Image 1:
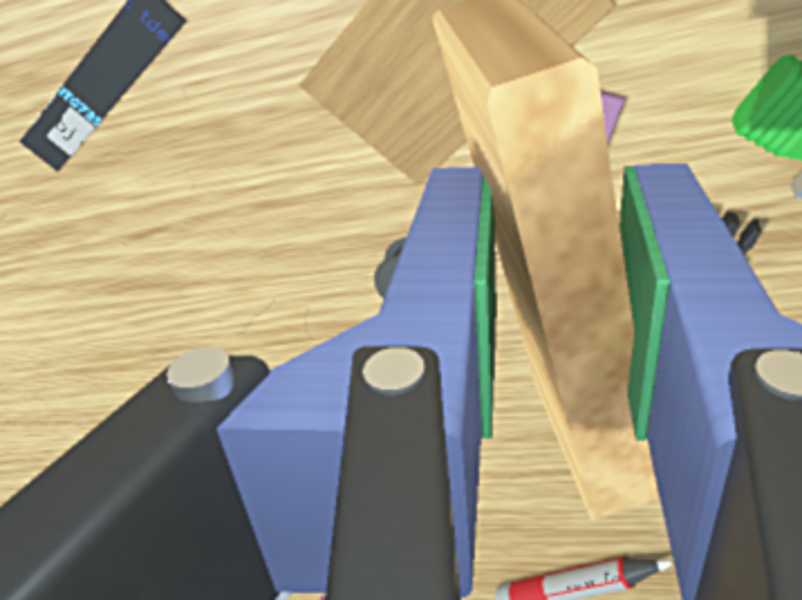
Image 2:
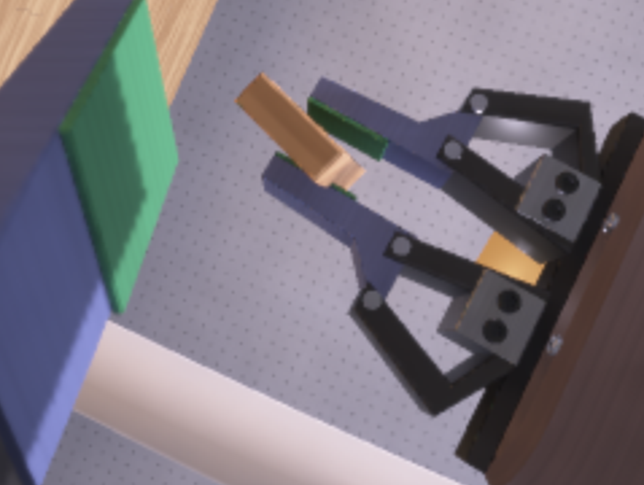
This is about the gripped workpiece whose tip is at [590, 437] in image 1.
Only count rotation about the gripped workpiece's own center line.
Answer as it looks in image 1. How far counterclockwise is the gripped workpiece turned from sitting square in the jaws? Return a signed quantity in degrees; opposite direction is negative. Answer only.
16
